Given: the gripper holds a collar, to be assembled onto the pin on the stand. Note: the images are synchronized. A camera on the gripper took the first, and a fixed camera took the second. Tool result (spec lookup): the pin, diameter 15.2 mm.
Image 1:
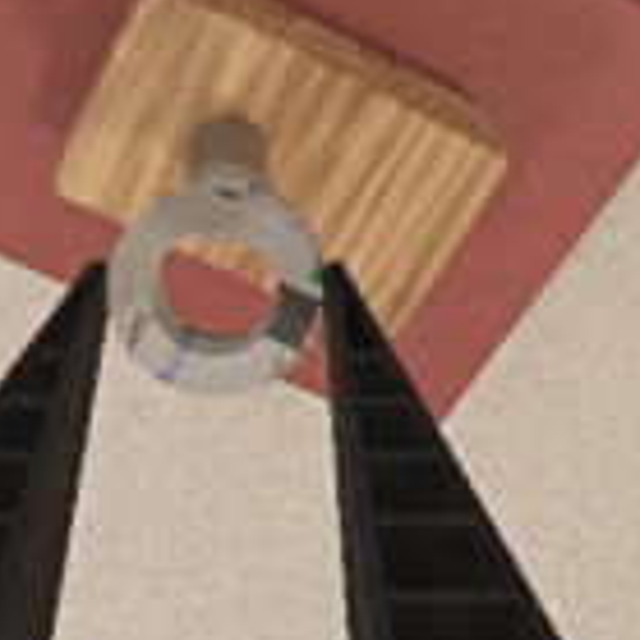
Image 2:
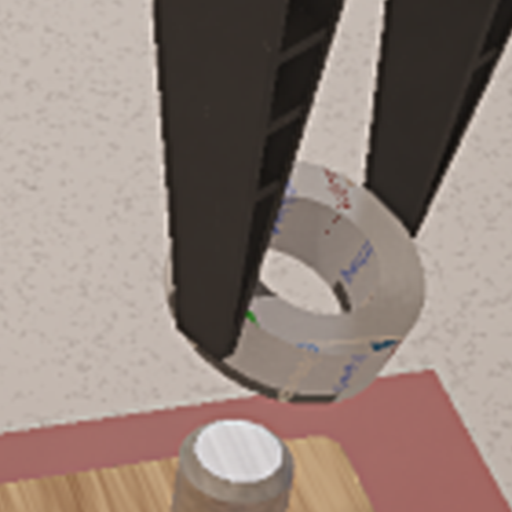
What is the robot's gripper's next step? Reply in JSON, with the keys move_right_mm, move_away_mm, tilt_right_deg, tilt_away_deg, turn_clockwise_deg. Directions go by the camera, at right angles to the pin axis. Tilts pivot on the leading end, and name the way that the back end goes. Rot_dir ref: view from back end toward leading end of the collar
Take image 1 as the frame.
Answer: {"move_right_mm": -0.2, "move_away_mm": 2.0, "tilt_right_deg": 6, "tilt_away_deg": 16, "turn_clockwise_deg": 0}
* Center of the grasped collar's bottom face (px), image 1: (222, 277)
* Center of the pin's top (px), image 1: (225, 207)
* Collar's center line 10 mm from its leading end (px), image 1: (213, 293)
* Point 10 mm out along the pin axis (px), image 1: (223, 235)
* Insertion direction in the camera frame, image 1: [0.01, -0.49, 0.87]
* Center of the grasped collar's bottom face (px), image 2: (275, 306)
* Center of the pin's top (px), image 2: (238, 450)
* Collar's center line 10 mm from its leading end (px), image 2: (308, 257)
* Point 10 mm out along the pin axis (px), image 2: (248, 396)
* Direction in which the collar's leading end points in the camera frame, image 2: [-0.26, 0.58, 0.77]
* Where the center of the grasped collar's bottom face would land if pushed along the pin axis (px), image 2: (248, 460)
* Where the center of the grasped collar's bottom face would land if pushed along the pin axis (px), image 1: (226, 197)
